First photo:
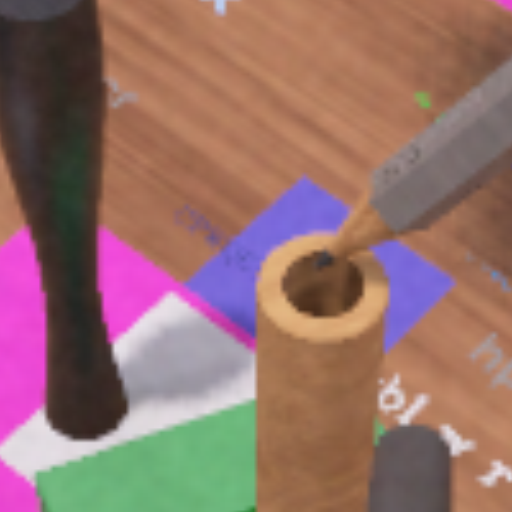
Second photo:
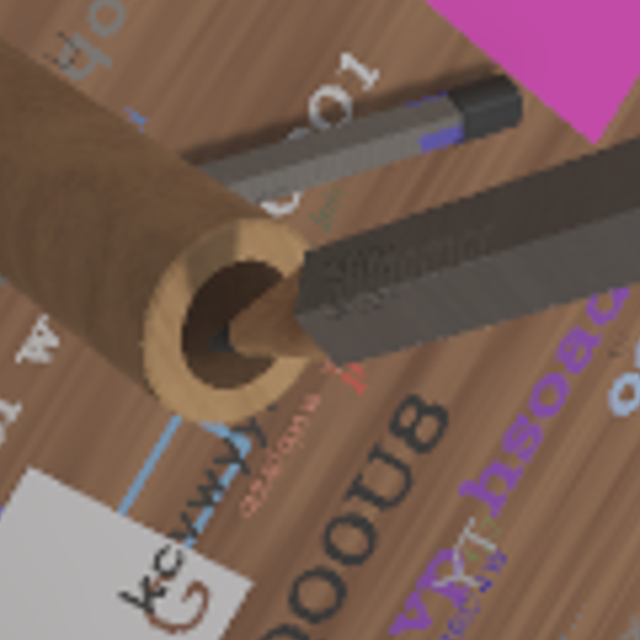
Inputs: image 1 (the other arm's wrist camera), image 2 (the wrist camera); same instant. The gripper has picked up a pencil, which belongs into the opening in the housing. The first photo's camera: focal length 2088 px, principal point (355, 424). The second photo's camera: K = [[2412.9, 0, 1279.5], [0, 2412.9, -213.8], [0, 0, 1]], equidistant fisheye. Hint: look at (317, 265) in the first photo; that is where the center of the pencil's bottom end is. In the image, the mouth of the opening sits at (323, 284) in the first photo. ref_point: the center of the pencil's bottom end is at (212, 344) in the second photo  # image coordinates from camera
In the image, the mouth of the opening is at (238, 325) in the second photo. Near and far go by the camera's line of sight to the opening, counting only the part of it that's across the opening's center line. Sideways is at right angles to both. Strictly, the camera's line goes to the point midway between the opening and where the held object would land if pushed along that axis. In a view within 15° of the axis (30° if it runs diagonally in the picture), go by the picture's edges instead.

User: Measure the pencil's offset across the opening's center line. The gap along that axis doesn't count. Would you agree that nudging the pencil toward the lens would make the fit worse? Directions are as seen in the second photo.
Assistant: Yes

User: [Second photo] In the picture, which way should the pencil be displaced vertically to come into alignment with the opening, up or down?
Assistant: Up
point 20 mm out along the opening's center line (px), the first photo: (328, 182)
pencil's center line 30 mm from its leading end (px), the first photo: (462, 151)
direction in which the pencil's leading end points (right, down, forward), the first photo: [-0.56, 0.37, 0.74]
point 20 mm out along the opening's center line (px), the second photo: (402, 436)
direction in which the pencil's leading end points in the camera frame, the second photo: [-0.82, 0.32, 0.47]
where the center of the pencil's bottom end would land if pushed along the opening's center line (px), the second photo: (209, 342)
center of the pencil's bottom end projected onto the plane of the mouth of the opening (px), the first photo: (317, 267)

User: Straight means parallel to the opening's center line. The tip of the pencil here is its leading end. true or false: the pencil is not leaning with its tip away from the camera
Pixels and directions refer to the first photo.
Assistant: false

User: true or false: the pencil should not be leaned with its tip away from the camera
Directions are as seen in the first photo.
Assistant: true

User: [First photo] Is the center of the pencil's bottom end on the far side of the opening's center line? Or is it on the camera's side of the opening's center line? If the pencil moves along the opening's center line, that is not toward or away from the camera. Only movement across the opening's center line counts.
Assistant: far side
